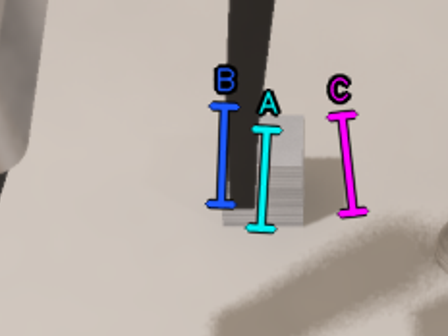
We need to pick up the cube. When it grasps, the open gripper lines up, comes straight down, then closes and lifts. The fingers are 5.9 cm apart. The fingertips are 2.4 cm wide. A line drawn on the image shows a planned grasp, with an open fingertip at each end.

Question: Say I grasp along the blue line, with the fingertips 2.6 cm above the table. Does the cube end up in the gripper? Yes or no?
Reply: Yes
